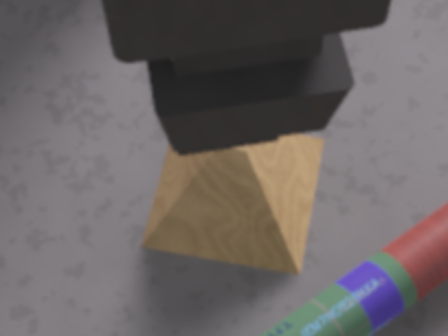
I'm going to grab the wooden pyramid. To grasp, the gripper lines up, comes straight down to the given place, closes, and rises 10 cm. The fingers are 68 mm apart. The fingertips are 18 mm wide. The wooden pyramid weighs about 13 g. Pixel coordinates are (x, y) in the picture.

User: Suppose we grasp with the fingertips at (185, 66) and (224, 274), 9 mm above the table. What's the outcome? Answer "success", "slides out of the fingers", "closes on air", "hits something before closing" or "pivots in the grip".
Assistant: slides out of the fingers
